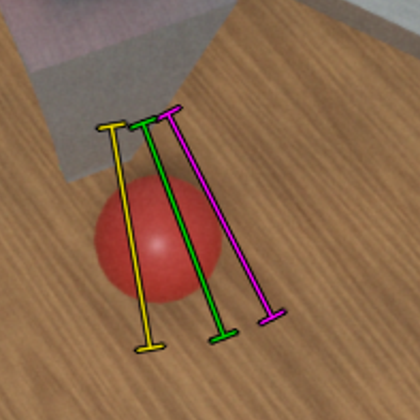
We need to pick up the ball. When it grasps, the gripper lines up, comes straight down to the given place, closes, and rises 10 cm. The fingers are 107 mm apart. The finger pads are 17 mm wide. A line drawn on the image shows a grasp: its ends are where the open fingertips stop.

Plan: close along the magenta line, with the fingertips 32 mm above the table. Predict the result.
It slips out as the fingers close.
